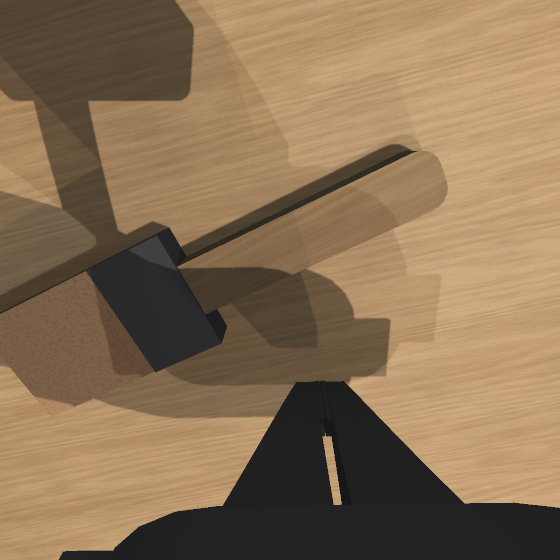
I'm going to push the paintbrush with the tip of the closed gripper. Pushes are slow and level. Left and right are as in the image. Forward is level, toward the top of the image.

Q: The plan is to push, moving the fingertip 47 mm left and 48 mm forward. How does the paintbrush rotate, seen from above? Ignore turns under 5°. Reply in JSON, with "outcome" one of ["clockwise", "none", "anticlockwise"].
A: {"outcome": "anticlockwise"}

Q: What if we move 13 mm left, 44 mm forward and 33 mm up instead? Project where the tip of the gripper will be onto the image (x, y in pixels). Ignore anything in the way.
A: (286, 315)
